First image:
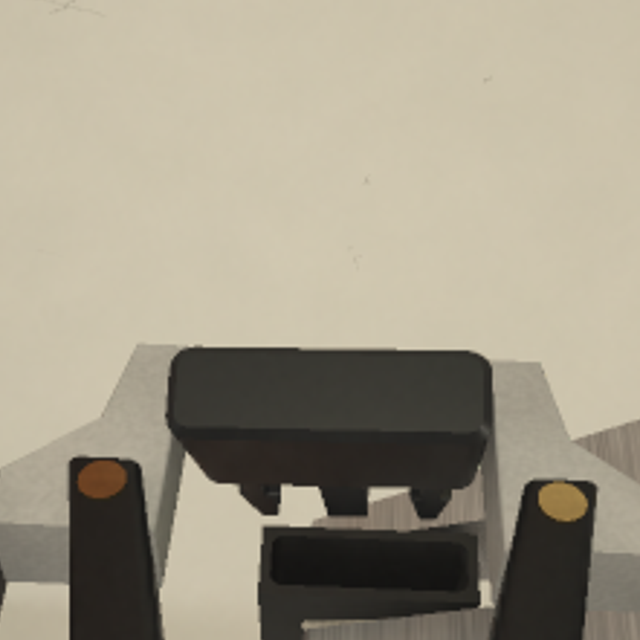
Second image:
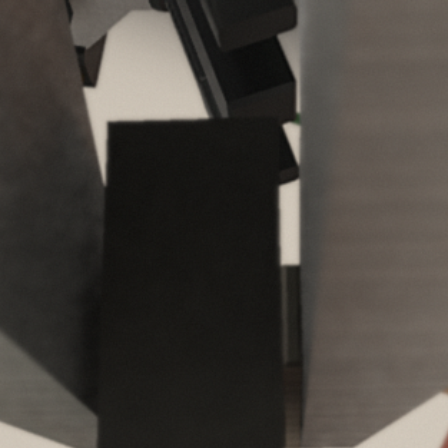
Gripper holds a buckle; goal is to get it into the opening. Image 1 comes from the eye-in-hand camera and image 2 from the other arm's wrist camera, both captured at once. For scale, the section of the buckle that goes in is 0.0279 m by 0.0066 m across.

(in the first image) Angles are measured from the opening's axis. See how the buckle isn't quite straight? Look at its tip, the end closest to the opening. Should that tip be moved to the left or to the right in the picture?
Left
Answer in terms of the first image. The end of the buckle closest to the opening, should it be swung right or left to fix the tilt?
It should be swung left.
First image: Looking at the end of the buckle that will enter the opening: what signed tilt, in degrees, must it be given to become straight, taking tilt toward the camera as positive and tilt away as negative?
19°
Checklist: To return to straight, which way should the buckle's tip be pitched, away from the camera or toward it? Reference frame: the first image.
The tip should be pitched 19° toward the camera.
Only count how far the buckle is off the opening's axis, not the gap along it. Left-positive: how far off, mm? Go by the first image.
3.9 mm
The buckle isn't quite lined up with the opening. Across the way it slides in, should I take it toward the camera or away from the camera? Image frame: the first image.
toward
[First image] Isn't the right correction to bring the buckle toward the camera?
Yes
